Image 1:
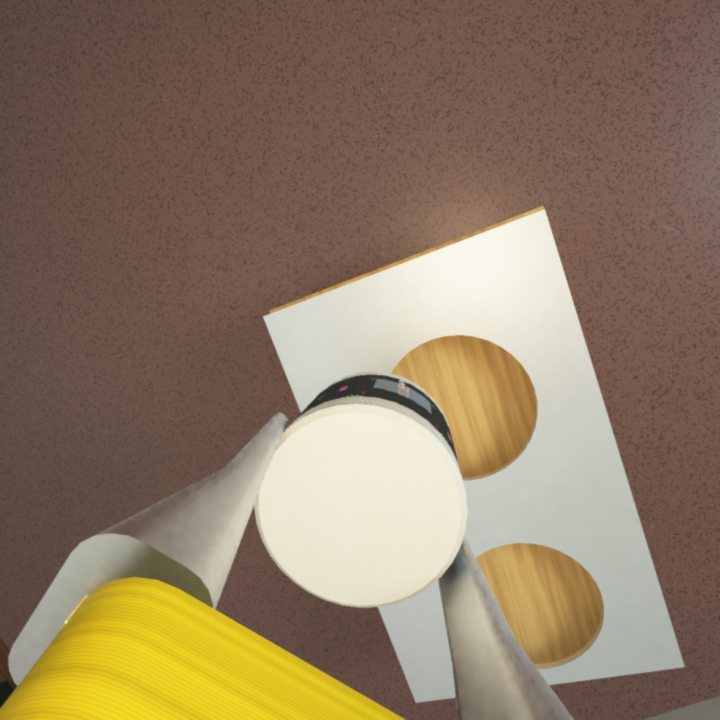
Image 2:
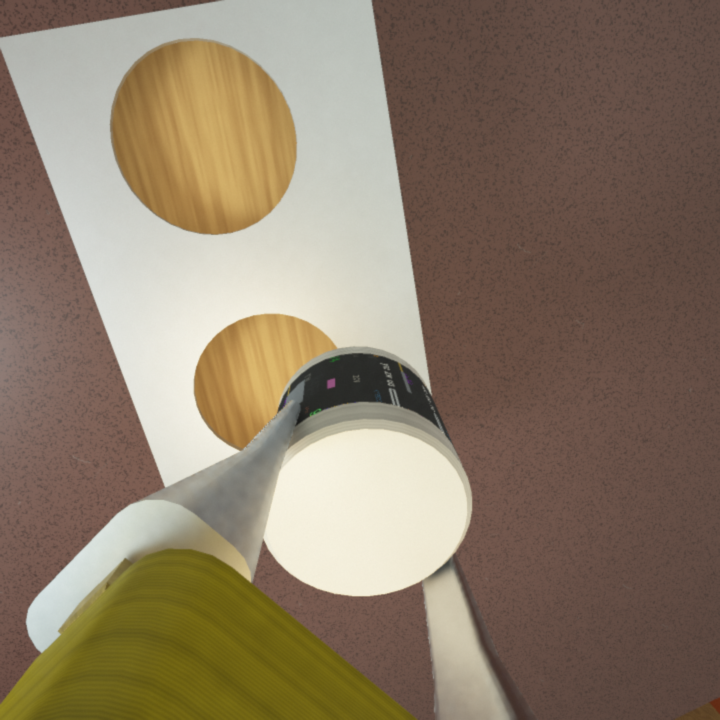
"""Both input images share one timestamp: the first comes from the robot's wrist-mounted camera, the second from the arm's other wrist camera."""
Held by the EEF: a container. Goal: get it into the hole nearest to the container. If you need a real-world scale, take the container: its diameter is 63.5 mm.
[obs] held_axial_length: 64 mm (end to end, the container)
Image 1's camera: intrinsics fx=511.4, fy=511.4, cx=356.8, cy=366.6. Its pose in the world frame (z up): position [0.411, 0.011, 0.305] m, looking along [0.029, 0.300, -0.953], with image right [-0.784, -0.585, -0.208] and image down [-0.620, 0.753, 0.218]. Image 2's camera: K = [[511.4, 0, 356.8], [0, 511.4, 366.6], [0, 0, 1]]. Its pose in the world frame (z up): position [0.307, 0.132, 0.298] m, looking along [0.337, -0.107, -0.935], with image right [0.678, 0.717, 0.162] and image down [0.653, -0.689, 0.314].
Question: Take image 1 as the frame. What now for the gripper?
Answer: Tilt the container's rear end 4° left and 5° farther from the camera, pivoting on its leading end. Move the container 30.7 mm right and 13.0 mm closer to the camera. Then guide it straight in.
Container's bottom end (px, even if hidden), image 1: x=374, y=446
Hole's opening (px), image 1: x=457, y=410
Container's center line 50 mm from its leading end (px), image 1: x=362, y=493
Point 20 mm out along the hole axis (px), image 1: x=456, y=423
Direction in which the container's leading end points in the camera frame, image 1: [0.11, -0.15, 0.98]
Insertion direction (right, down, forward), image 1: [0.21, -0.22, 0.95]
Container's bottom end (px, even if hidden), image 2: x=355, y=417
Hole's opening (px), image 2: x=272, y=388
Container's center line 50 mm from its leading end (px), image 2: x=363, y=490
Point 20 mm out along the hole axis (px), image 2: x=273, y=404
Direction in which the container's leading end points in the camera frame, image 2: [-0.05, -0.37, 0.93]
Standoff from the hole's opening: 39.1 mm
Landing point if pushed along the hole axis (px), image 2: x=342, y=384
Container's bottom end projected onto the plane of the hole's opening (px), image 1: x=388, y=416
